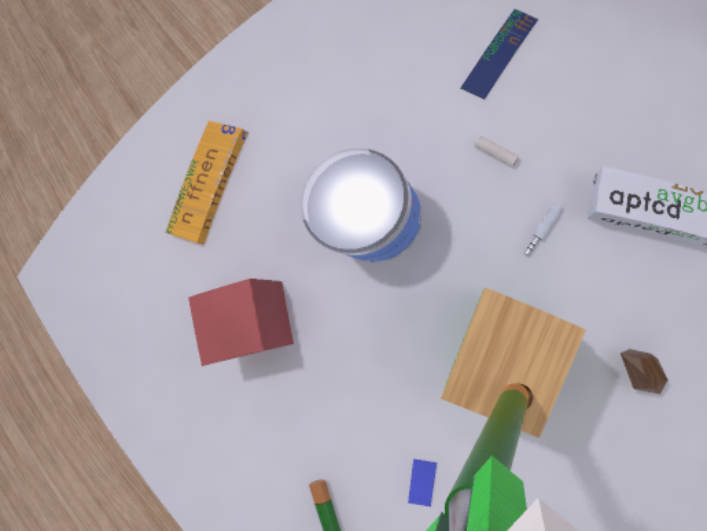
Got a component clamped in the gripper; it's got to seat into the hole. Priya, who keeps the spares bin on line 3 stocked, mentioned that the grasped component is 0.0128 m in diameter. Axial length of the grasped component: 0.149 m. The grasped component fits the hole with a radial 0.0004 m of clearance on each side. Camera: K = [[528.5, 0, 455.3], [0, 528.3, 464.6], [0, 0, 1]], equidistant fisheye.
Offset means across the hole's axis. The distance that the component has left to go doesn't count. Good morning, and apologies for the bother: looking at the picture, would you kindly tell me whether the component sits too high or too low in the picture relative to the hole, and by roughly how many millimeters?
Too high, by 2 mm
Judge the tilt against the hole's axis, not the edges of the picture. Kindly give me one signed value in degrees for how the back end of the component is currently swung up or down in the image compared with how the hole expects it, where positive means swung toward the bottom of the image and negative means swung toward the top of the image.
+3°
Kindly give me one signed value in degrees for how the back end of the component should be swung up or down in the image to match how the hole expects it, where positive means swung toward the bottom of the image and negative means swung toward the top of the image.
-3°
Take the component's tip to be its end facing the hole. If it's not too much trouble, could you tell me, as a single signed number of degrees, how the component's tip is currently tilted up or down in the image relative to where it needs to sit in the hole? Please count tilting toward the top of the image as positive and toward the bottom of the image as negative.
+3°
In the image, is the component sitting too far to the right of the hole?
No
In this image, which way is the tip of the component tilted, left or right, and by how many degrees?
Right, 7 degrees
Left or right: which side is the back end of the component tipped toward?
Left
